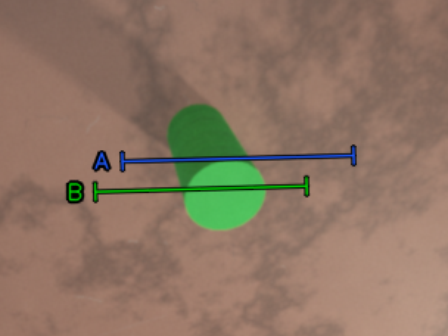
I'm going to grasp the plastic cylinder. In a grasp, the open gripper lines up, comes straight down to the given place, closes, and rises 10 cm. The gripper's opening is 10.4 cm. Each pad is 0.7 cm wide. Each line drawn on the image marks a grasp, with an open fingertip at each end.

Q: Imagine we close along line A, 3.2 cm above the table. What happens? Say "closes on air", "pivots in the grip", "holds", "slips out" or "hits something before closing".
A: holds
